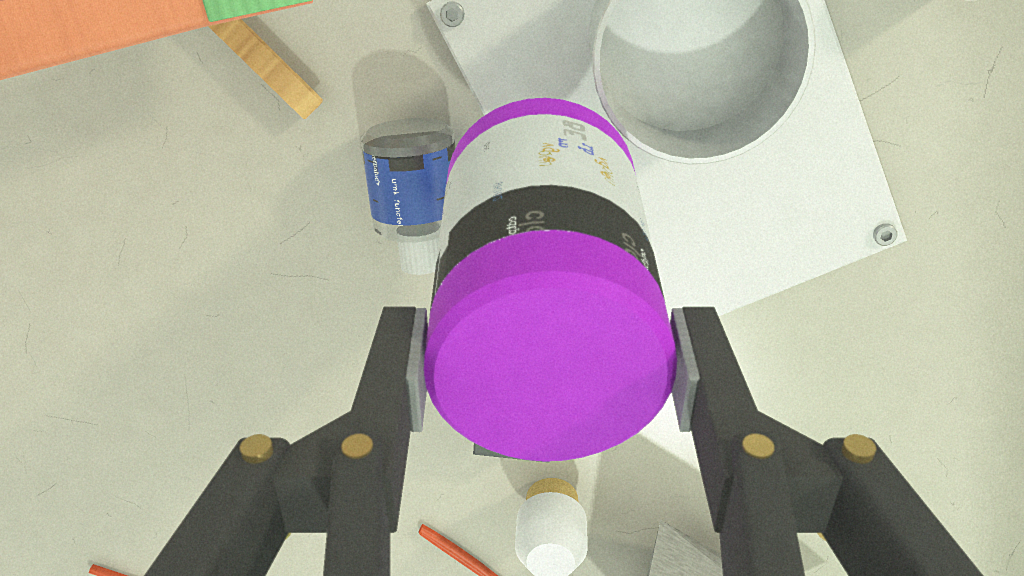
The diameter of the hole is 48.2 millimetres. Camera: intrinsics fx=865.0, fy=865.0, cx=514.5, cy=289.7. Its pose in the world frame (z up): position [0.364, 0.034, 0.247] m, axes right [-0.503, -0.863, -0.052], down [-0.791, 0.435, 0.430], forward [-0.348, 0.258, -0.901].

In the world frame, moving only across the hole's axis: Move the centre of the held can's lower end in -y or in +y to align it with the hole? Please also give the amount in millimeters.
-y, 47.0 mm

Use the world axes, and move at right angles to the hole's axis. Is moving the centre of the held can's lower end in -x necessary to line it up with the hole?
No

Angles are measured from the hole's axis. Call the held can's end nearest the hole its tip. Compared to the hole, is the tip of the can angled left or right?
Left.

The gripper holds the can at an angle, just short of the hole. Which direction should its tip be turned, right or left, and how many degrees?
Right, 3 degrees

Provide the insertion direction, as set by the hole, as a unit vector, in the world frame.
[0.00, 0.00, -1.00]

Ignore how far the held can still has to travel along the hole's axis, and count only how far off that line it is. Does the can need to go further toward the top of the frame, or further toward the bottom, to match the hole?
Further toward the top

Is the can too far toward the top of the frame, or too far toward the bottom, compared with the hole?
Too far toward the bottom

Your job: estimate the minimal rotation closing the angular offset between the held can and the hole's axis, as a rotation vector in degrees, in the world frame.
[3, 11, 0]

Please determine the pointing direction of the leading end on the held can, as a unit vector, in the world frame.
[0.19, -0.05, -0.98]

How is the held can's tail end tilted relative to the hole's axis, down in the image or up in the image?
Down
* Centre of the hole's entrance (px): (703, 58)
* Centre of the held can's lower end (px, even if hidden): (540, 181)
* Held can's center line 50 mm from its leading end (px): (546, 305)
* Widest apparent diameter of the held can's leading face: 169 px
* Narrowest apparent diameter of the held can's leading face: 148 px
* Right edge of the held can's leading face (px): (625, 180)

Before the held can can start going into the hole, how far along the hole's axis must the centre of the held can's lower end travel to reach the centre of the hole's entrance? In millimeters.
Can't tell exactly from nearly end-on: probably 0 to 15 mm. A side view would settle it.
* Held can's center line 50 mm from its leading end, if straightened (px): (534, 262)
